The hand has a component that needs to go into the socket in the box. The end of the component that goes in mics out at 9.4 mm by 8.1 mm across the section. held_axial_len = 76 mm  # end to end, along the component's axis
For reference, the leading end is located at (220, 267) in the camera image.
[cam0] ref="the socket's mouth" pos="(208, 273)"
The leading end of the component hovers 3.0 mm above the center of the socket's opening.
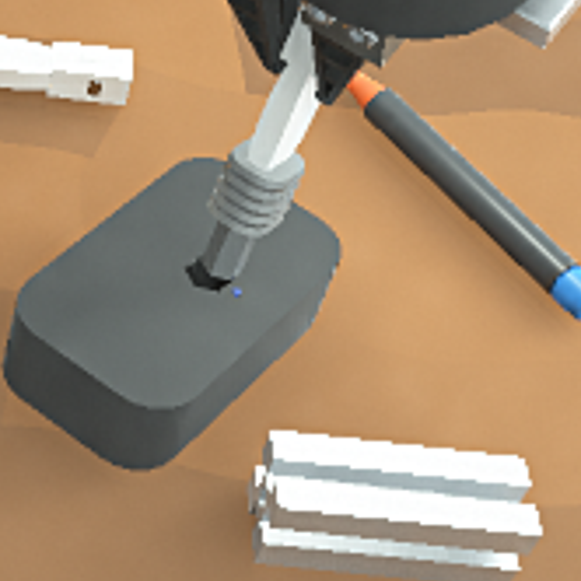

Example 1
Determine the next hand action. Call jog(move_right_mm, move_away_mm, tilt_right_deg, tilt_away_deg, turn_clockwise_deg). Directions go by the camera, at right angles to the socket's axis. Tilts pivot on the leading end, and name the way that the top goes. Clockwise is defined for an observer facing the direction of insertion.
jog(-2.0, 0.1, -4, -9, 0)

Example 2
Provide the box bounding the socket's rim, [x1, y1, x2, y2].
[186, 257, 231, 290]

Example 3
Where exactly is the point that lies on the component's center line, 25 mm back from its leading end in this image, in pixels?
(259, 178)

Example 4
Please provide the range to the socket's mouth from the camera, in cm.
37.8 cm

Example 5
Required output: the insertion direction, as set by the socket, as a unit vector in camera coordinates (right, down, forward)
[-0.14, 0.66, 0.74]

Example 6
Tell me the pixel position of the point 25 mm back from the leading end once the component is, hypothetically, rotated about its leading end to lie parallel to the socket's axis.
(249, 186)

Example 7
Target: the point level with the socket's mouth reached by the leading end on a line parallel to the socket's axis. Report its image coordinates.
(217, 277)

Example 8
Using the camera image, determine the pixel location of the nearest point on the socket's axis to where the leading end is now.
(212, 264)
